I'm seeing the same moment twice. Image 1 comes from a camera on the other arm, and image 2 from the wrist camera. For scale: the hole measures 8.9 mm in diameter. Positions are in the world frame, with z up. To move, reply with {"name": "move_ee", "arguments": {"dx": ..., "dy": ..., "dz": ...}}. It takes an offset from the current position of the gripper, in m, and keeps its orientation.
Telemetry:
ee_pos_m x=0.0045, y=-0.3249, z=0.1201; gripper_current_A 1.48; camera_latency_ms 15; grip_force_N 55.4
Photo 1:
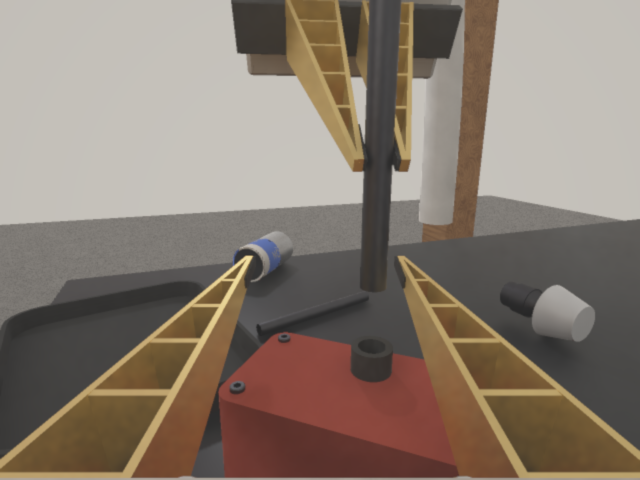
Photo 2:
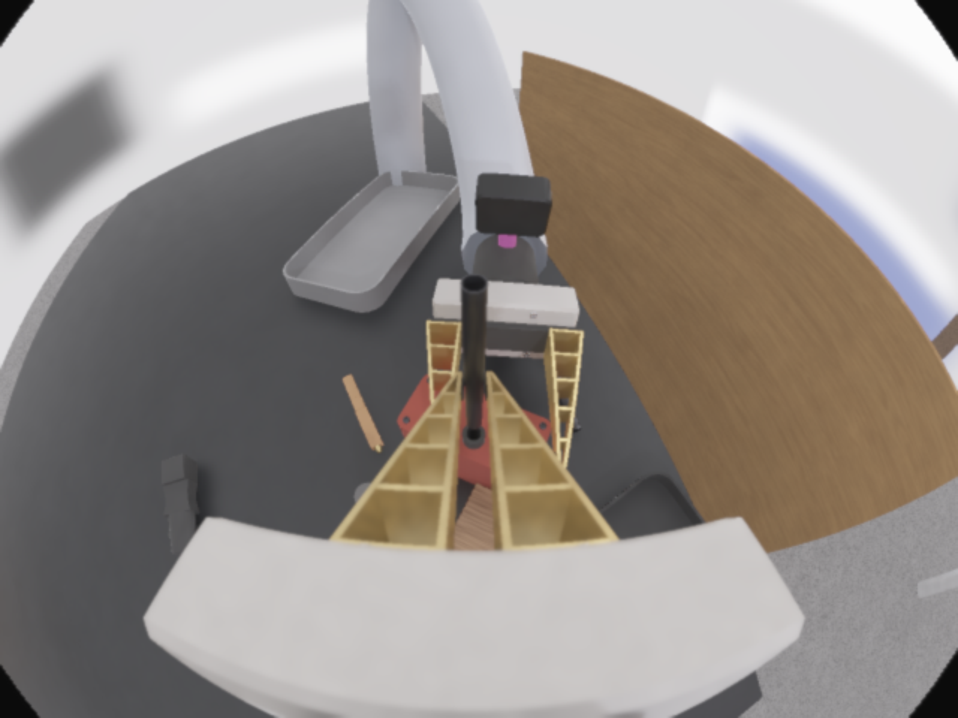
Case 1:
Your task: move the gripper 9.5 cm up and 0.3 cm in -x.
{"name": "move_ee", "arguments": {"dx": -0.0030, "dy": 0.0000, "dz": 0.0950}}
